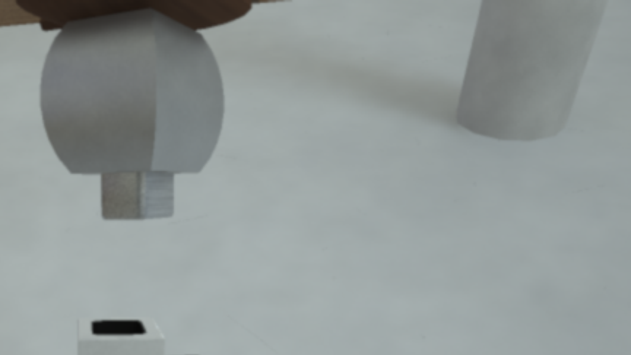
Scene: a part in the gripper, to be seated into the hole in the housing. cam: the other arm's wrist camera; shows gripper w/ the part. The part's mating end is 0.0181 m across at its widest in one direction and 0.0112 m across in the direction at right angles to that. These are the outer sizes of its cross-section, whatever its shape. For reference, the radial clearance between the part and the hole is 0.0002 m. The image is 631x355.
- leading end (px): (138, 218)
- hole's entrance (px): (117, 327)
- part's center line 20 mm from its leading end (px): (137, 125)
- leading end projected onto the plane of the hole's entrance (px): (138, 324)
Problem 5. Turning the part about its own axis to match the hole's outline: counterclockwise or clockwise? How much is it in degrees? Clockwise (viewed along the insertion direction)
counterclockwise, 31 degrees
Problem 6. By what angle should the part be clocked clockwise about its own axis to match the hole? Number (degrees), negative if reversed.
-31
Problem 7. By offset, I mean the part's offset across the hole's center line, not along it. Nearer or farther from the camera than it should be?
farther
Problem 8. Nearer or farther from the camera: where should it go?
nearer
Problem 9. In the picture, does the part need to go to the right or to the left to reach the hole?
It needs to go to the left.
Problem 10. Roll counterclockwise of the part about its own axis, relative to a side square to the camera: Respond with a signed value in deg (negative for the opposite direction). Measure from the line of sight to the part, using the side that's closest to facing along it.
-26
